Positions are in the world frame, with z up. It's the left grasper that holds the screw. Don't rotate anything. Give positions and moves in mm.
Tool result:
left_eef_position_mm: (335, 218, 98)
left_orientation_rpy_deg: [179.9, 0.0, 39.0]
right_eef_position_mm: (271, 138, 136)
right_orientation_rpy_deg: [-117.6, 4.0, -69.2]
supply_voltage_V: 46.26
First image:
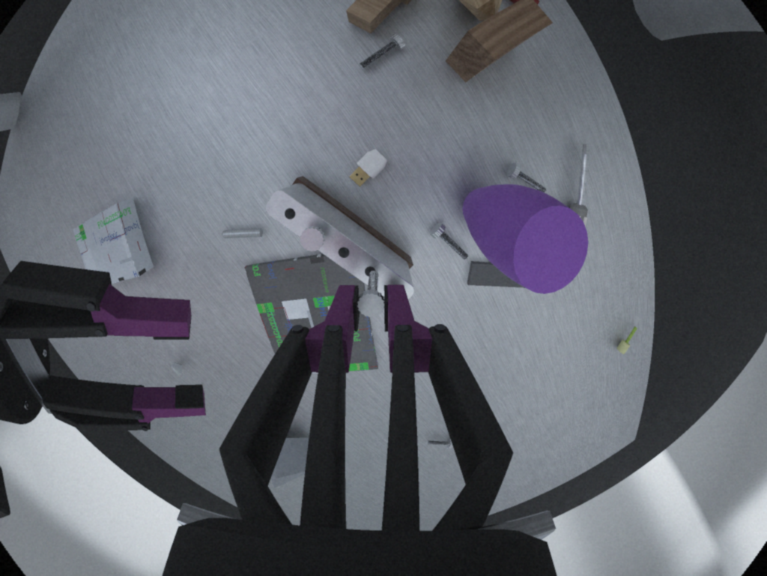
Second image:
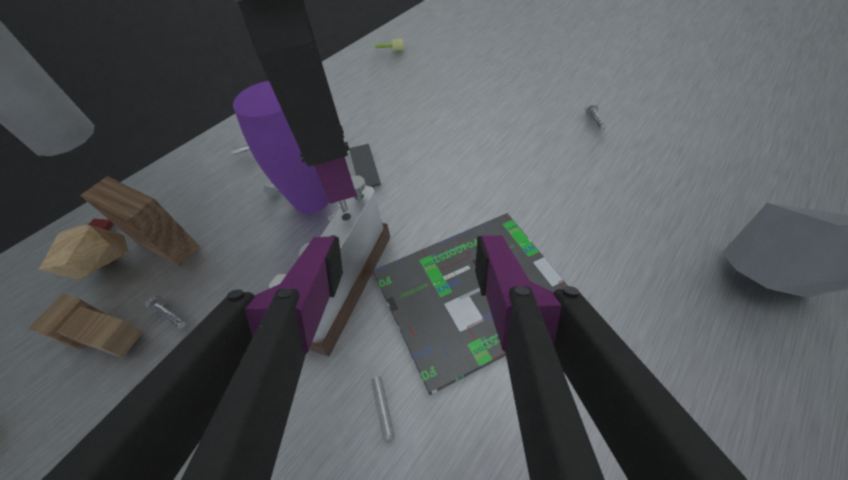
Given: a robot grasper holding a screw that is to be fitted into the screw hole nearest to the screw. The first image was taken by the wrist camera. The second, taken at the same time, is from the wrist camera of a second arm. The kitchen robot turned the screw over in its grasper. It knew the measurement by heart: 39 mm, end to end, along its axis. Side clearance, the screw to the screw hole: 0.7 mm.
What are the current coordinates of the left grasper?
(335, 218, 98)
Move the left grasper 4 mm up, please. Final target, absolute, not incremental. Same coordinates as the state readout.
(335, 218, 102)
